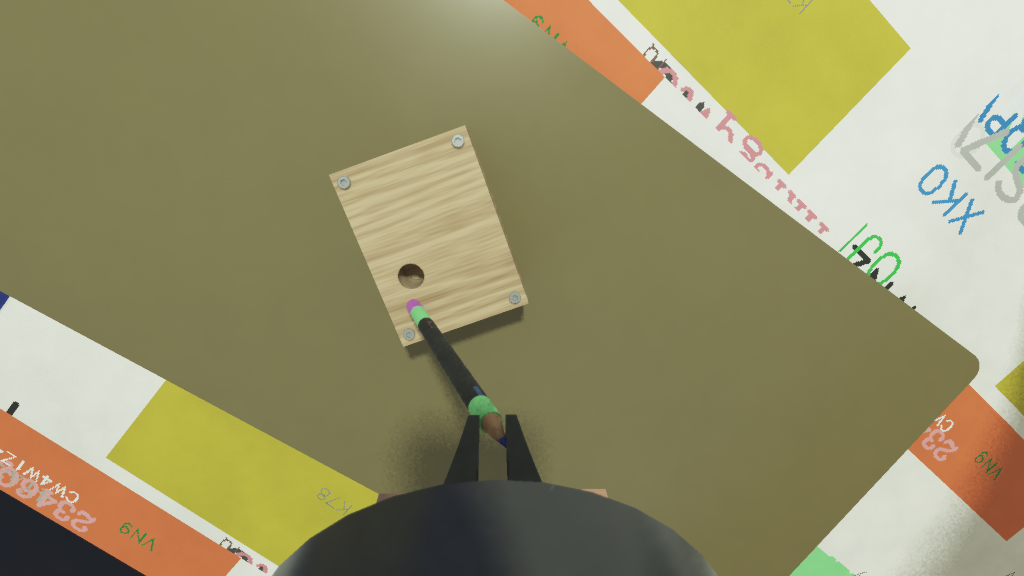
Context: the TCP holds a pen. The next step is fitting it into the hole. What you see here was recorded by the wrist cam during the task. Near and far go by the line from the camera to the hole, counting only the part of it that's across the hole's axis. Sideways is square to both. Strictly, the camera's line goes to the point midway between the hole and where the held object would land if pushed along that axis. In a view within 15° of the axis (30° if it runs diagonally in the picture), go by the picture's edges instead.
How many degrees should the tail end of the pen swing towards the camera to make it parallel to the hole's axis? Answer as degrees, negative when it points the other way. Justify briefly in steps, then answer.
Leading end at (413, 305)
50 mm back along its center line: (434, 337)
If it were straight, that would be at (396, 341)
The difference has a component of 18.2 px towards the camera
At about 2.31 px/mm, that's 18.2 / 2.31 = 7.9 mm
Its tail end leans asin(7.9 / 50) = 9° that way, so its leading end points away from the camera
Final answer: -9

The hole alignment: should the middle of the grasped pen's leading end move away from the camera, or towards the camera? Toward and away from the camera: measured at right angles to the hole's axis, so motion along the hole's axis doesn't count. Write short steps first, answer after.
Leading end at (413, 305), hole at (411, 276)
Gap along the axis ≈ 2.7 mm
Pushed straight in, it lands at (413, 303)
Its miss has a component of 22.9 px away from the camera
Scale that way ≈ 1.93 px/mm
Offset = 22.9 / 1.93 = 11.9 mm
Final answer: Towards

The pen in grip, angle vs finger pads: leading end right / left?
Left

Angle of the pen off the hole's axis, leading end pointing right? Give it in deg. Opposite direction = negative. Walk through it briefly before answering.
Leading end at (413, 305)
50 mm back along its center line: (434, 337)
If it were straight, that would be at (396, 341)
The difference has a component of 31.9 px right
At about 2.46 px/mm, that's 31.9 / 2.46 = 13.0 mm
Its tail end leans asin(13.0 / 50) = 15° that way, so its leading end points left
Final answer: -15

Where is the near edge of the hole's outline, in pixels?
(416, 265)

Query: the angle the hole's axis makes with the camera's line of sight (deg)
16°

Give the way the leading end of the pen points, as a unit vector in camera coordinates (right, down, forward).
[-0.34, -0.23, 0.91]
